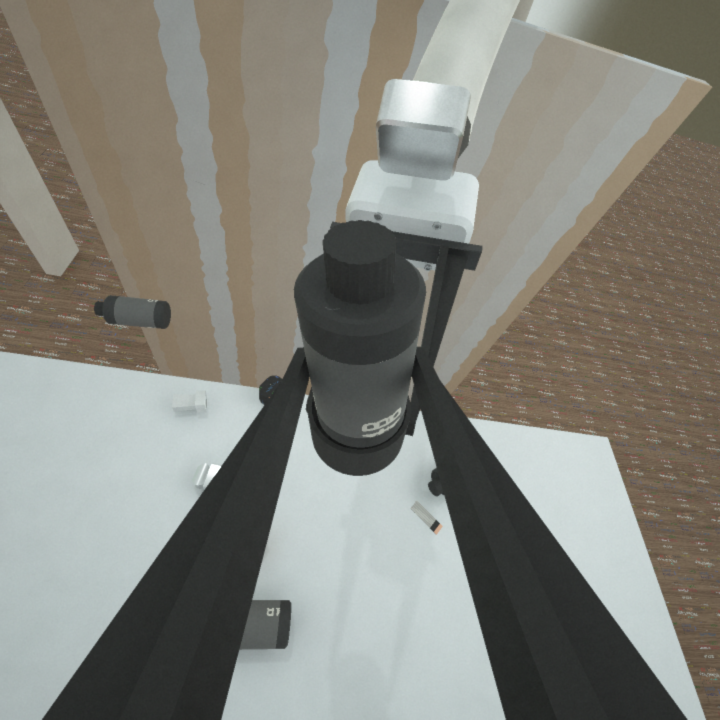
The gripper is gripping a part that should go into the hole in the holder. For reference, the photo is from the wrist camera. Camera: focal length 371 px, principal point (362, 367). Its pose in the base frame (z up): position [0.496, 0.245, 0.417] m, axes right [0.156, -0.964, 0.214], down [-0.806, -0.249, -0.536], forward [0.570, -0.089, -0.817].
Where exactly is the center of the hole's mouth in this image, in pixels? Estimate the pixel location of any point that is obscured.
(359, 405)

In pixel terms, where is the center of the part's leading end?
(360, 409)

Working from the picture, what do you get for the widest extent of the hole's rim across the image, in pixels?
95 px

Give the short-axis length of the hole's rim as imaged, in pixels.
82 px

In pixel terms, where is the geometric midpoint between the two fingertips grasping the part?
(360, 356)

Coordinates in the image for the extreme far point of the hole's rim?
(361, 367)

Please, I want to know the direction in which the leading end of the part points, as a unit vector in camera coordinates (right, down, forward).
[0.00, 0.60, 0.80]

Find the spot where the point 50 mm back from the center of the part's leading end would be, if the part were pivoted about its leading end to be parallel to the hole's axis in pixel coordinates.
(366, 325)

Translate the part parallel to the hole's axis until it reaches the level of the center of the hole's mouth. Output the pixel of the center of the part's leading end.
(360, 412)

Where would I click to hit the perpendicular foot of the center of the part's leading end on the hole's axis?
(359, 401)

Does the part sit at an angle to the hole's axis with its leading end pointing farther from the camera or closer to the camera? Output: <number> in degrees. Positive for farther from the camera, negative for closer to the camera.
0

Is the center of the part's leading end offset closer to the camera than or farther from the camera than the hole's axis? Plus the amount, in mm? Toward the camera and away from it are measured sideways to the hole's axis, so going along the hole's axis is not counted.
closer, 3.4 mm

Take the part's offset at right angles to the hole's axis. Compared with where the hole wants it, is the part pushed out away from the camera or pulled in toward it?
Pulled in

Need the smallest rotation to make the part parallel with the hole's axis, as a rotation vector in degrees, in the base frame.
[2, 0, 0]

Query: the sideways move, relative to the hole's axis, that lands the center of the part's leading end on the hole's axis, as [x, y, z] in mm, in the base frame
[3.3, 1.1, -0.3]

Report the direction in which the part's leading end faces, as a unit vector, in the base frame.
[-0.02, -0.22, -0.98]

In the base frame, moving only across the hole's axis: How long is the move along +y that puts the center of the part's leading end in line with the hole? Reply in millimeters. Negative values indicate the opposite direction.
+1.1

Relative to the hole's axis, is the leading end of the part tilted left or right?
right

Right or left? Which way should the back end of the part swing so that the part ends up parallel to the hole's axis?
right
